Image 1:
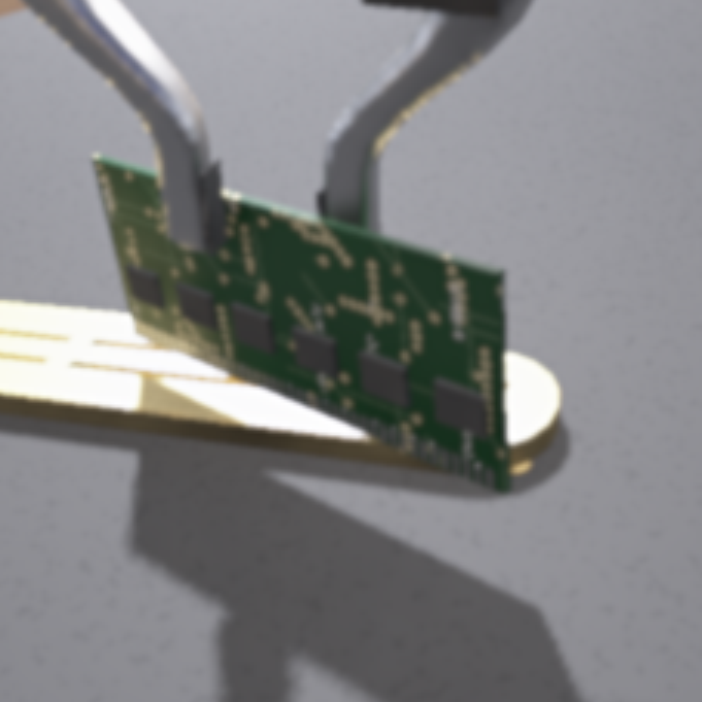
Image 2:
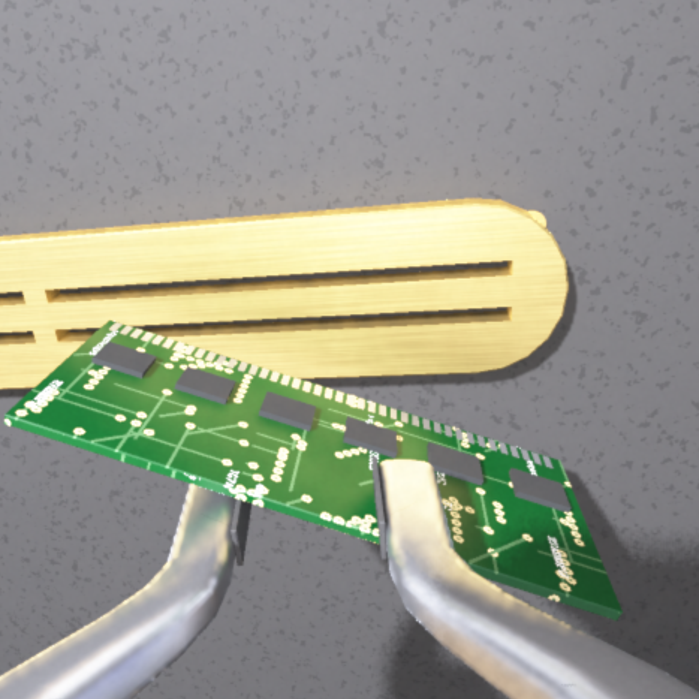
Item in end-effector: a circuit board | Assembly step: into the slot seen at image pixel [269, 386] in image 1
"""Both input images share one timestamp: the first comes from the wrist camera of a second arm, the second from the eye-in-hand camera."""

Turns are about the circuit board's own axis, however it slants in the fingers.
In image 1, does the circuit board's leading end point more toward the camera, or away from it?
Away
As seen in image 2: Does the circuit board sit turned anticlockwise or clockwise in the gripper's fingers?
Clockwise
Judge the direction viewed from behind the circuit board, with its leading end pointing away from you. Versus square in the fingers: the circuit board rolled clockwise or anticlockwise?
Clockwise
